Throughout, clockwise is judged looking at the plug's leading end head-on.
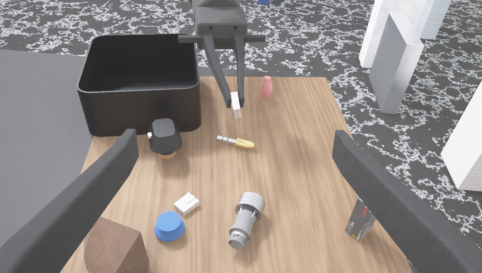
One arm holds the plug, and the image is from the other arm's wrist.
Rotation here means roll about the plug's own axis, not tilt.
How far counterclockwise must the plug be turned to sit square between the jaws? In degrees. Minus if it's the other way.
-12.0
